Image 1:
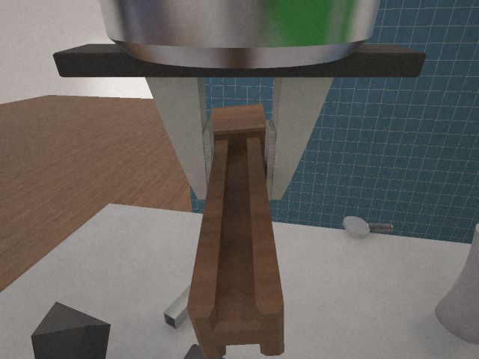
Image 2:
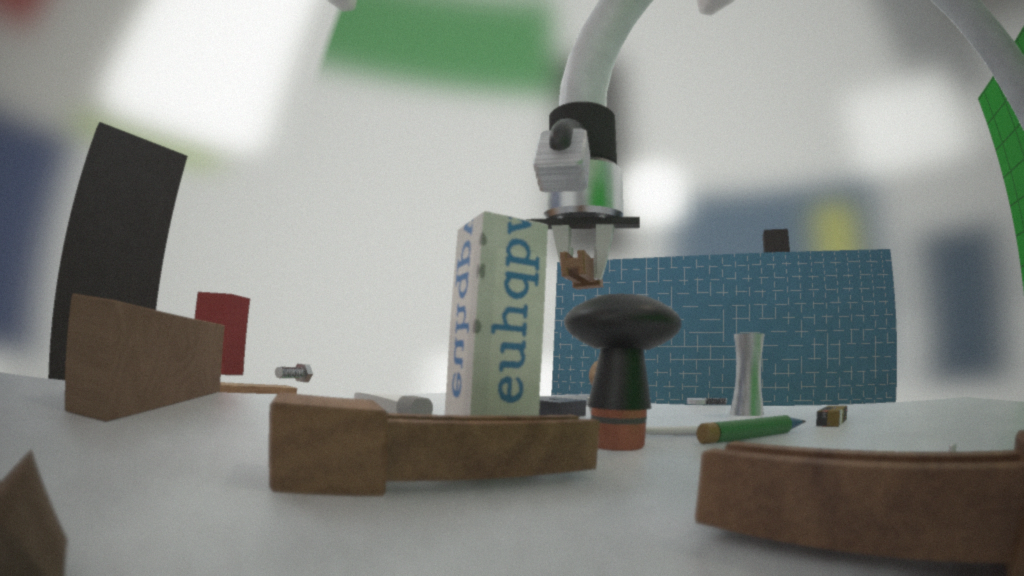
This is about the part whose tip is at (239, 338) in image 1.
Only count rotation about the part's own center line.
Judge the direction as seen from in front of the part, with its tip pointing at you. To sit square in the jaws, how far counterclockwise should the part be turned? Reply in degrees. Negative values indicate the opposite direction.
-5
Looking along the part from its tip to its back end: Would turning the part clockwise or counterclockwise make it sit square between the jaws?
Clockwise
